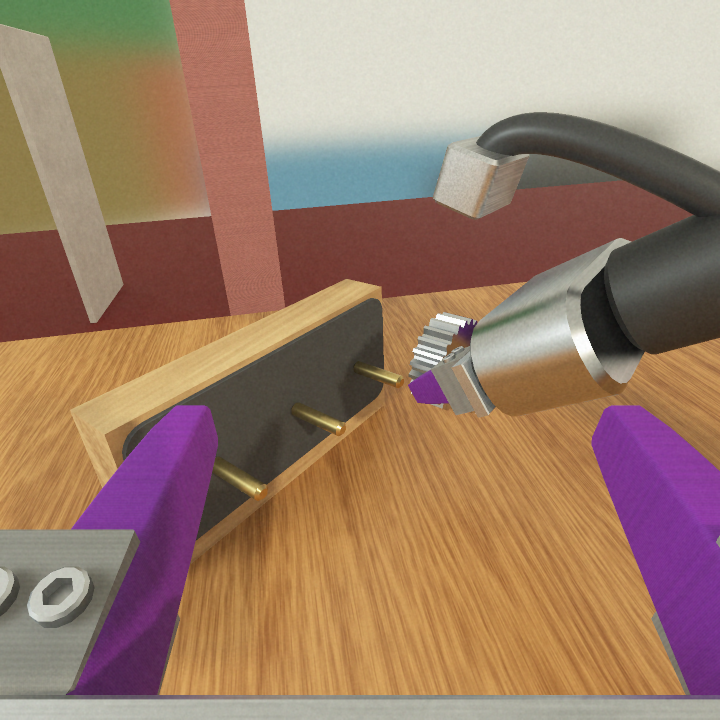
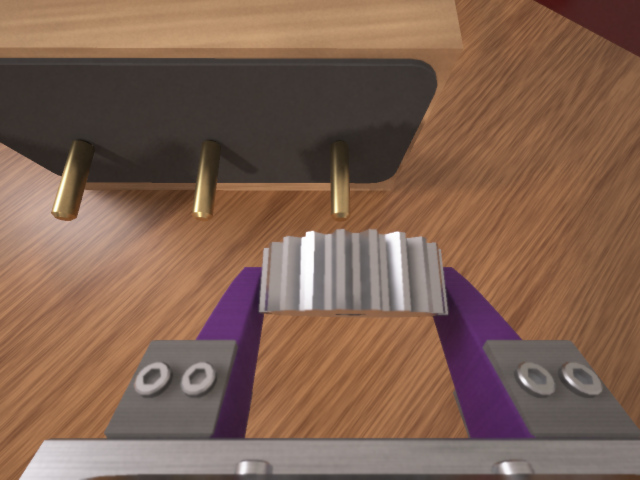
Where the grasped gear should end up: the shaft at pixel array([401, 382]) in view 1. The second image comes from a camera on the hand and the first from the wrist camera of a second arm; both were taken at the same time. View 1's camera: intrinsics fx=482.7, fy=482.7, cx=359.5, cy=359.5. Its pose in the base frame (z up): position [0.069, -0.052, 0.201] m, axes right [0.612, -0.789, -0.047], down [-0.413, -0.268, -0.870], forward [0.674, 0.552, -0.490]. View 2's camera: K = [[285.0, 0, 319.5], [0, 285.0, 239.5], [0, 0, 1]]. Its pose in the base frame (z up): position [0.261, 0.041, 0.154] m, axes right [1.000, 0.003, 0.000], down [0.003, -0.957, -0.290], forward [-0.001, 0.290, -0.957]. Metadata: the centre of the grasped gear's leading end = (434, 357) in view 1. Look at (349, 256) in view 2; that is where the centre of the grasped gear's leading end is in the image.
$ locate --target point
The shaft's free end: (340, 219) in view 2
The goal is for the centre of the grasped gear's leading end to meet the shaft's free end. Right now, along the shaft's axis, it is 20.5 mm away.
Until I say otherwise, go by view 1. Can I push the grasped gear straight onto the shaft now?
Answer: No. Shift the grasped gear 19.3 mm toward the bottom of the picture and 12.9 mm to the far side. Then guide it straight on.
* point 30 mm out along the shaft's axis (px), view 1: (447, 398)
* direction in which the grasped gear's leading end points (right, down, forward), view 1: [-0.78, -0.27, 0.56]
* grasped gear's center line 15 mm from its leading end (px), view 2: (349, 309)
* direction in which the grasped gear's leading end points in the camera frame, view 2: [0.01, -0.96, 0.29]
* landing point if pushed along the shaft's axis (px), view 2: (347, 193)
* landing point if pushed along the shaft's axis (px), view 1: (402, 347)
